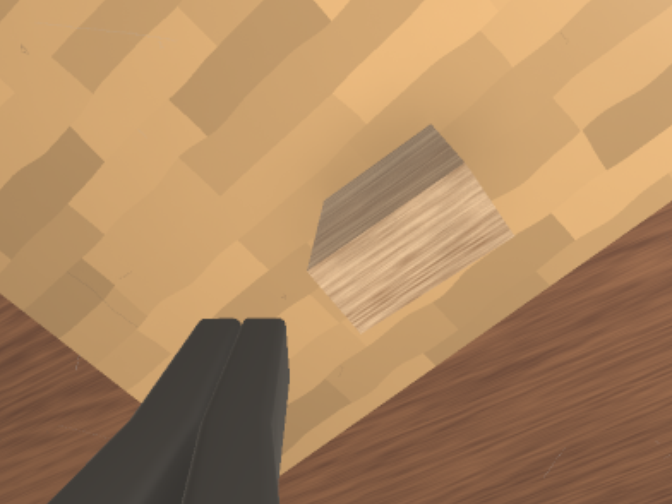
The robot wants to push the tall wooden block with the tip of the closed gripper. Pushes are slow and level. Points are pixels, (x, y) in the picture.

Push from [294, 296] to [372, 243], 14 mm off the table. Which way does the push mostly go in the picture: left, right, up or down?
right

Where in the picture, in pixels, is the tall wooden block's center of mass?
[400, 214]

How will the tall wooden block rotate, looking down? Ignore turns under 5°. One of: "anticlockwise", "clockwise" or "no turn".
anticlockwise
